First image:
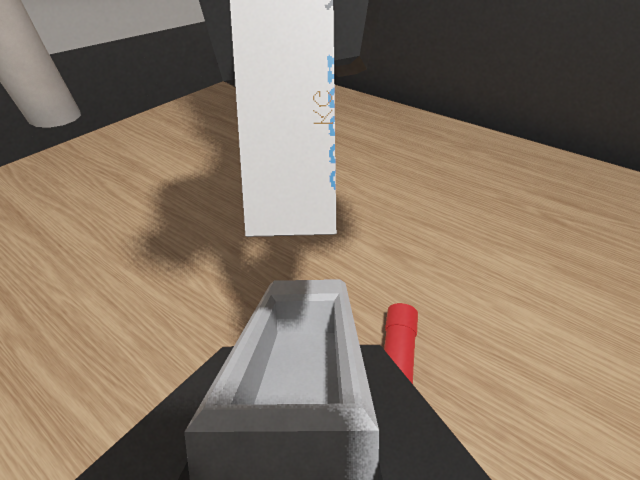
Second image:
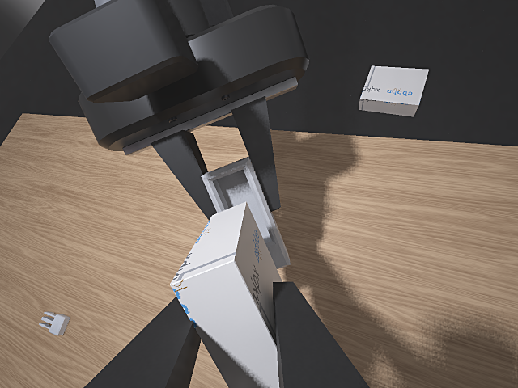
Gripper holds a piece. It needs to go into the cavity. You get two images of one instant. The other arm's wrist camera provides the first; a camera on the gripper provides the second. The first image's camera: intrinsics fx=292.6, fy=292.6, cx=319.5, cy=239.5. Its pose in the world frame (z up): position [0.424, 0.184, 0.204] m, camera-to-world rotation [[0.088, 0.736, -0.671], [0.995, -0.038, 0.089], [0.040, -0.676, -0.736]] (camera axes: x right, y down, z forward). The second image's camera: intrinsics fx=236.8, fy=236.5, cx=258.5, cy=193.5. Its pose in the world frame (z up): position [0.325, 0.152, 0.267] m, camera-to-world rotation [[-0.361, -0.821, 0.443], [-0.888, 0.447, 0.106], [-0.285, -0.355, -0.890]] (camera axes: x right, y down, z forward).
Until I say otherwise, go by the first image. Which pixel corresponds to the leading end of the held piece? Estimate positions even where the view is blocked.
x=298, y=223
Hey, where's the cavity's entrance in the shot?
x=298, y=329
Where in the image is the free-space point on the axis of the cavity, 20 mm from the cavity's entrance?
x=295, y=259
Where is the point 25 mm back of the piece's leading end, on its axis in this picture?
x=295, y=137
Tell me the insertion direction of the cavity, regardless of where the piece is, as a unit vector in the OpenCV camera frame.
[0.02, 0.99, 0.17]
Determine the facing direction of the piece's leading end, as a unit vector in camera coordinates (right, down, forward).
[0.02, 0.99, 0.17]
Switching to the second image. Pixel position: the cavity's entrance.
x=242, y=212
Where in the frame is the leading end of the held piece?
x=248, y=249
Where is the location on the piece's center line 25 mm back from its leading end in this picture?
x=246, y=274
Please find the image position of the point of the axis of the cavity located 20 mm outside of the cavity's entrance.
x=240, y=223
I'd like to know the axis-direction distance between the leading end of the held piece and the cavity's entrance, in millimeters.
28.3 mm
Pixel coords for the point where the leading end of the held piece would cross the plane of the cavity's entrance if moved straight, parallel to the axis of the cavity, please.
x=250, y=230
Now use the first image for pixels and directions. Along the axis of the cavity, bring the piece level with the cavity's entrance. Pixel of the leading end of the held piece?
x=301, y=310
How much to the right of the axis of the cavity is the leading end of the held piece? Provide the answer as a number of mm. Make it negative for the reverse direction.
1.0
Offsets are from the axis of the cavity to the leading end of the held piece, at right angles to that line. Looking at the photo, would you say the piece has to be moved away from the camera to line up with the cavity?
No
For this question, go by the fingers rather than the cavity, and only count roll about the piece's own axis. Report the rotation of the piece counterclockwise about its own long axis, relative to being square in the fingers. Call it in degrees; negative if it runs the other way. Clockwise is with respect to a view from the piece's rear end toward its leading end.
22
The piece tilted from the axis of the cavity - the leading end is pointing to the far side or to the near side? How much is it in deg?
0 degrees
